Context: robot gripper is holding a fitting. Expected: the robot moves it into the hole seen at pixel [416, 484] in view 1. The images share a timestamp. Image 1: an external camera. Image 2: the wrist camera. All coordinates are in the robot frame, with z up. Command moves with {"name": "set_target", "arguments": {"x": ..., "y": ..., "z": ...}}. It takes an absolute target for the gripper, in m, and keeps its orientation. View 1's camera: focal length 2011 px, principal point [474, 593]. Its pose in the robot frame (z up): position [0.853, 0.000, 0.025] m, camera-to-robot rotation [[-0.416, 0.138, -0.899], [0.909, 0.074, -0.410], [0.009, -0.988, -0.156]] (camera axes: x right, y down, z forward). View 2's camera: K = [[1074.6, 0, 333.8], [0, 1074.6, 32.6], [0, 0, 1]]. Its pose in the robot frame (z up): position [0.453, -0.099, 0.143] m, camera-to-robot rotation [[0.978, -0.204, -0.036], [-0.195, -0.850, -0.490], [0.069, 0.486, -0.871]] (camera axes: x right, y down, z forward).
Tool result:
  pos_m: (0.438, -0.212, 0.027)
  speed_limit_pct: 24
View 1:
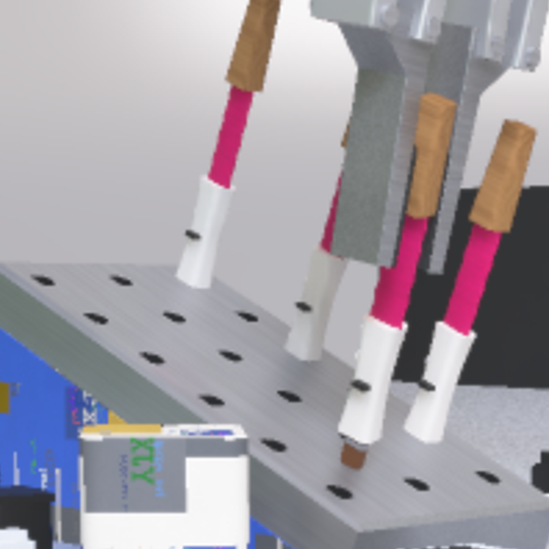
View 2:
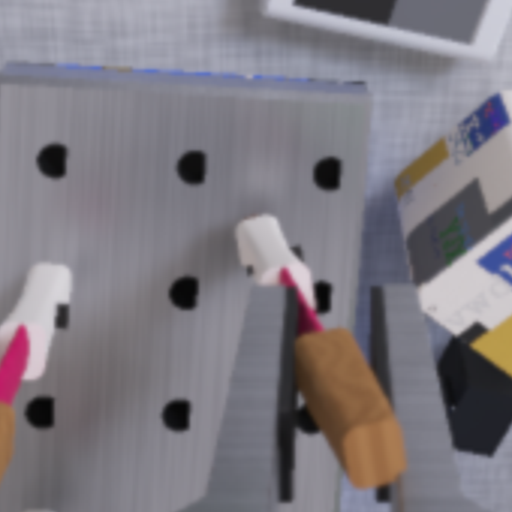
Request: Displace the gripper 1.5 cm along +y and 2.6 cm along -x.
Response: {"name": "set_target", "arguments": {"x": 0.412, "y": -0.197, "z": 0.027}}
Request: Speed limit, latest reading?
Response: 24%
